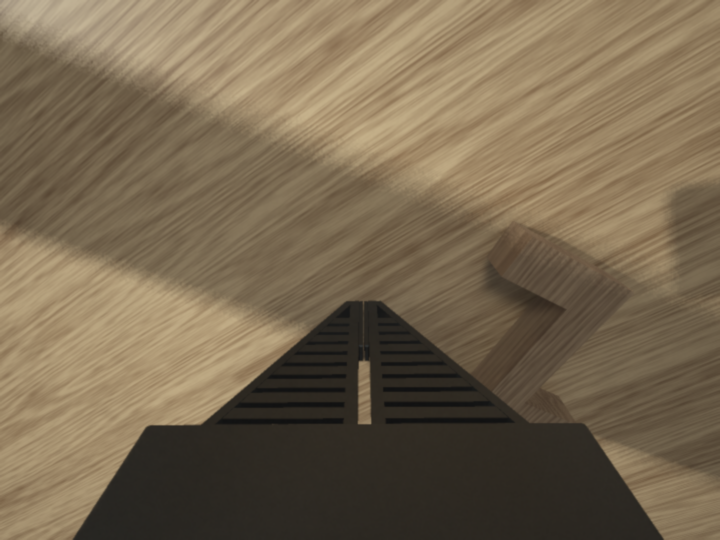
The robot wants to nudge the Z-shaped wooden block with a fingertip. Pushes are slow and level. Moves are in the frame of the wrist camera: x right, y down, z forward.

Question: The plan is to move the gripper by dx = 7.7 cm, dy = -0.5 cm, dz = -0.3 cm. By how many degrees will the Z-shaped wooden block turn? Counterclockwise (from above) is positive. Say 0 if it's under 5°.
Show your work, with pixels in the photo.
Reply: The push goes from [363, 307] to [578, 295].
In the photo, it goes mostly right.
The center of mass is at [534, 346]. Projected to the push's height, it's at [538, 351].
The push's line passes above the center of mass.
Pushing right, above the center of mass, turns it clockwise.
Answer: -20
